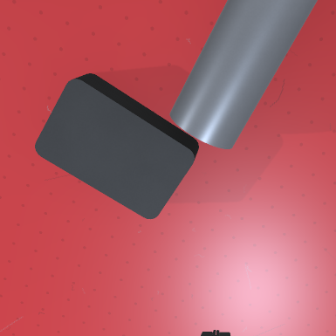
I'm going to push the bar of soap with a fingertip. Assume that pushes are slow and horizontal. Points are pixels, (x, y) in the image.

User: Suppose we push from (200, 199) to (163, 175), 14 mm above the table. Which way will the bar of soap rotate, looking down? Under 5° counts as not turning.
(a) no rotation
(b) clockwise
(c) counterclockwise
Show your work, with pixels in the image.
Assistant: In the image, it goes mostly left.
The center of mass is at (120, 147).
The push's line passes through the center of mass.
Pushing left, through the center of mass, slides it with almost no turn.
Answer: a
